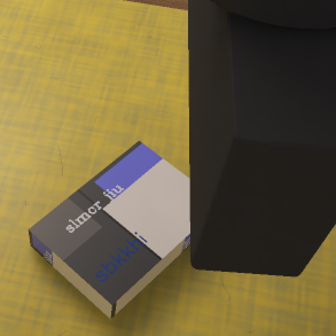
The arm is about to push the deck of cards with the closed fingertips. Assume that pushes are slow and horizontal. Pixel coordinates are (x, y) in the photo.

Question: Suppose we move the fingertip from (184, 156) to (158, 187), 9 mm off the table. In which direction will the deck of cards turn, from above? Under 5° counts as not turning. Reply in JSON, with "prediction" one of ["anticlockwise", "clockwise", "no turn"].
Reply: {"prediction": "no turn"}
